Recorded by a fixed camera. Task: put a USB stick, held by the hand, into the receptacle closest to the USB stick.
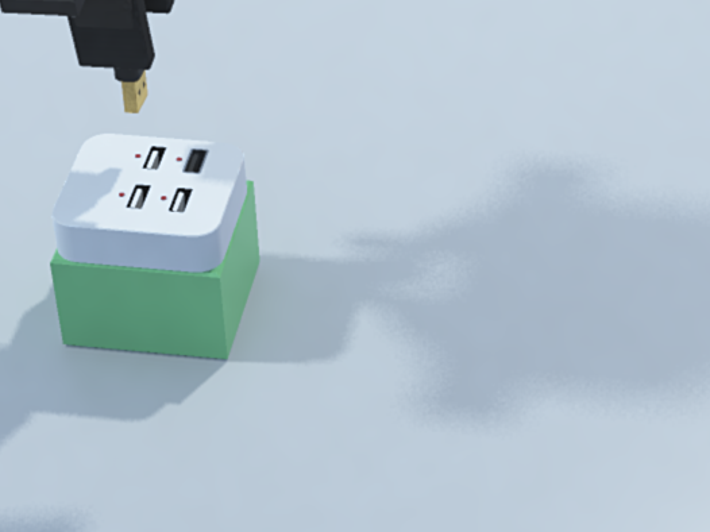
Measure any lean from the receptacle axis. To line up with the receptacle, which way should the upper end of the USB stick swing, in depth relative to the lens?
Toward the lens
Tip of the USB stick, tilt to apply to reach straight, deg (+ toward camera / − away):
-4°
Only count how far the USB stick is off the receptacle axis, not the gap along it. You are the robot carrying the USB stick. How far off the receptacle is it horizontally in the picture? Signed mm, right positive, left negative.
-4 mm
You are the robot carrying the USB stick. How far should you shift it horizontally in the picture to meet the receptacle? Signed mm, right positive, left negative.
+4 mm
